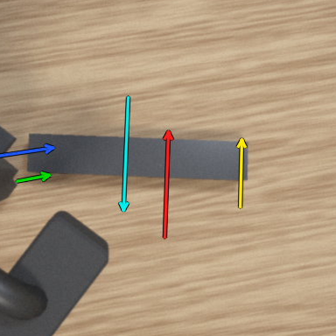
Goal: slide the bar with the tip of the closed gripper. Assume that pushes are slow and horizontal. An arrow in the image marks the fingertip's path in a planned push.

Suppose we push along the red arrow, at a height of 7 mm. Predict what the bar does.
It slides, and turns counterclockwise by about 30° (seen from above).
